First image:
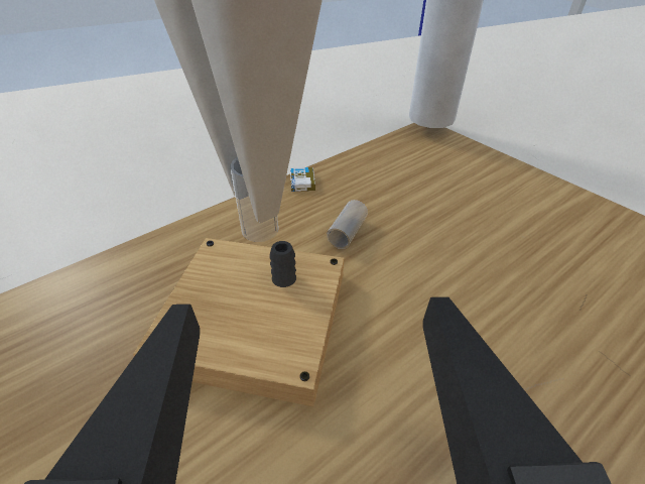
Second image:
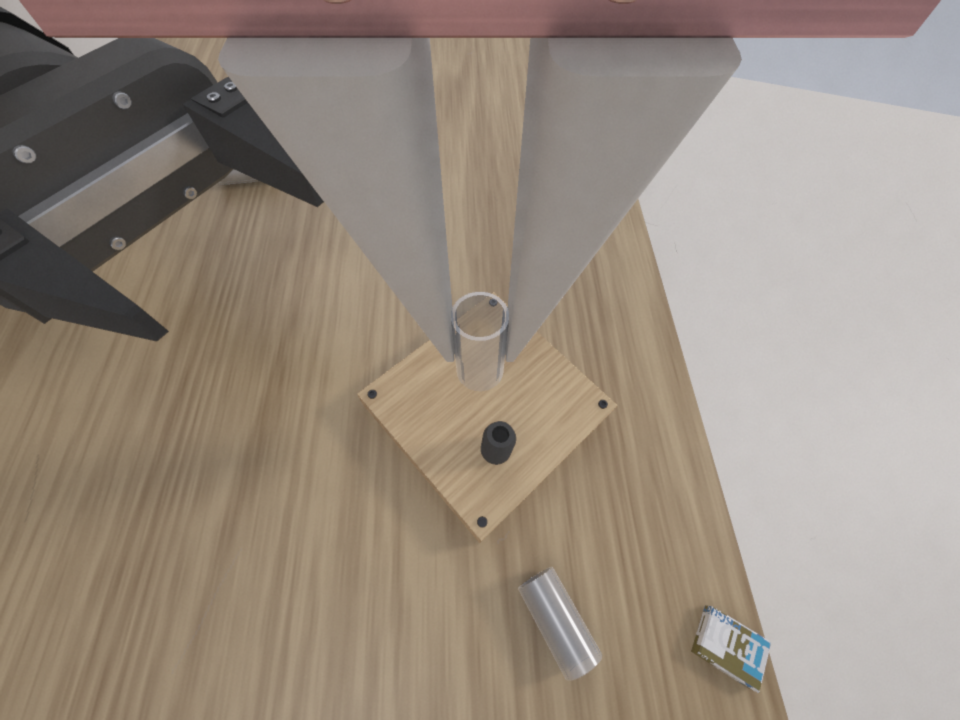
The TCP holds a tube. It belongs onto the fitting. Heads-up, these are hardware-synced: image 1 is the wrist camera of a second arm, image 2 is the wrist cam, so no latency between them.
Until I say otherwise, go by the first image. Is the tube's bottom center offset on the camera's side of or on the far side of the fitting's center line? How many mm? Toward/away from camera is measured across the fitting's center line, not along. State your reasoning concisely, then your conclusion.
The first image: bottom at [260, 229], fitting at [281, 247]
The second image: bottom at [479, 370], fitting at [500, 434]
Let g be the gap along the axis, d the offset away from the first image's camera, and s the offset to the right in the first image
s ≈ -10.1 mm
In the first image it looks 9.4 mm out along the axis: 0.74 g + 0.67 d + 0.02 s = 9.4
In the second image it looks -14.4 mm across the axis (right is positive): 0.99 d - 0.17 s = -14.4
Solving: g = 27.7 mm, d = -16.3 mm
Answer: Camera's side, 16.3 mm

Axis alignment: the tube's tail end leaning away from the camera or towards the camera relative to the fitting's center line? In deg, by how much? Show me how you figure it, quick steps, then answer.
If it were straight, the tube would be seen about 51° from end-on
It's seen about 48° from end-on
Its tail end leans 51 - 48 = 3° towards the camera, so its bottom points away from the camera
Answer: Towards, 3°

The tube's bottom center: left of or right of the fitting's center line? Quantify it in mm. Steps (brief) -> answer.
Bottom at [260, 229], fitting at [281, 247]
Gap along the axis ≈ 27.9 mm
Pushed straight on, it lands at [265, 270]
Its miss has a component of 18.8 px left
Scale that way ≈ 1.86 px/mm
Offset = 18.8 / 1.86 = 10.1 mm
Answer: Left, 10.1 mm

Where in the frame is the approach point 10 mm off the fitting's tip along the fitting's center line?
[280, 234]

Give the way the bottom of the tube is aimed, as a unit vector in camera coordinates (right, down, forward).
[0.00, 0.71, 0.71]

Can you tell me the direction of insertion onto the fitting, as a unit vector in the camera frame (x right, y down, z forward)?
[0.00, 0.74, 0.67]

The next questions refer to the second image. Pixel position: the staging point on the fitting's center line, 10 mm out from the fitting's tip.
[502, 427]

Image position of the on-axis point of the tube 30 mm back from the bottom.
[479, 327]

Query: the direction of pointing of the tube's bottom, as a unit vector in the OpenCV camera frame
[0.00, 0.47, 0.88]

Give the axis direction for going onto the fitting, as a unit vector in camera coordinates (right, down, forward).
[-0.04, 0.44, 0.90]

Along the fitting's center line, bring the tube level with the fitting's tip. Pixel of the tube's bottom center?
[477, 397]

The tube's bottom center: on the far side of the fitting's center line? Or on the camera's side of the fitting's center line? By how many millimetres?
Far side, 14.3 mm

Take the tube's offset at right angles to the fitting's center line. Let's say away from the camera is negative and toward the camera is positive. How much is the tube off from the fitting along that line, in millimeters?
-14.3 mm
